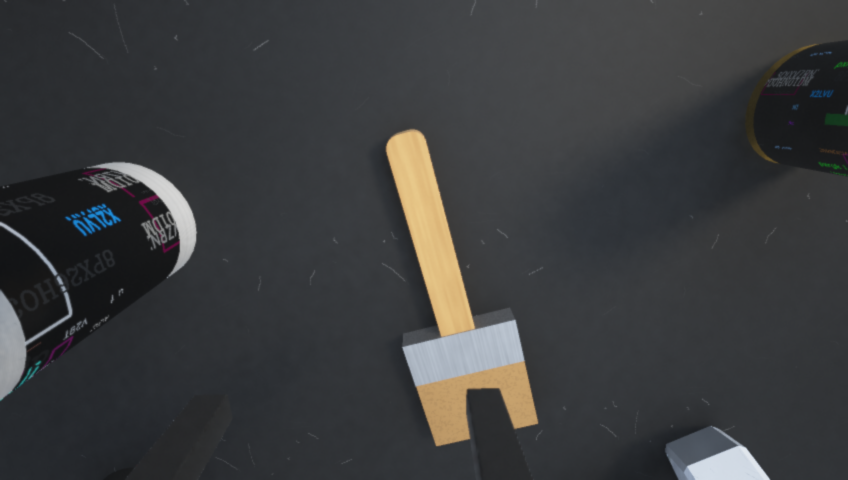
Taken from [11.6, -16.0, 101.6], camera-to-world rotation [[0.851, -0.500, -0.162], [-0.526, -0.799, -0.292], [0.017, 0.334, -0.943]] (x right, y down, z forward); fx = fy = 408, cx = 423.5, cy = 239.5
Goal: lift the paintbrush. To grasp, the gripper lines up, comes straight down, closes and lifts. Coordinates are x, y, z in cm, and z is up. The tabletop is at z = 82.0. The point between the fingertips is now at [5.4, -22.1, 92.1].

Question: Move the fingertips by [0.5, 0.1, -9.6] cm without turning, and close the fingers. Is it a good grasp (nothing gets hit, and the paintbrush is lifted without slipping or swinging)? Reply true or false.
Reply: false
